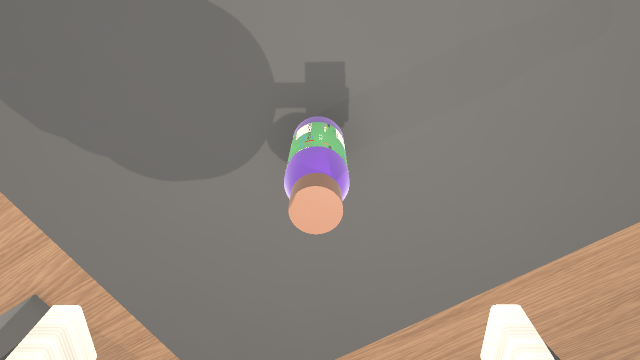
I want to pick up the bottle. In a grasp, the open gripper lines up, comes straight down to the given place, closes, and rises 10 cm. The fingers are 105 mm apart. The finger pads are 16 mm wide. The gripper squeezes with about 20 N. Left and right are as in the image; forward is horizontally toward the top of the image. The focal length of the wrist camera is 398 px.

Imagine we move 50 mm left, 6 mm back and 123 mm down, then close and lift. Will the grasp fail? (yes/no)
yes
